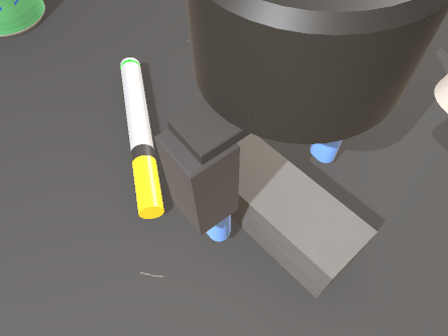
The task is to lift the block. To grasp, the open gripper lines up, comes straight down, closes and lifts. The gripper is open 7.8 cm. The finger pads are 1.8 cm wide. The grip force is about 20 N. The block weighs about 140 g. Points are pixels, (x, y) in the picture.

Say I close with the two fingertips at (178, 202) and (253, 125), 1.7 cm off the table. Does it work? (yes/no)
yes
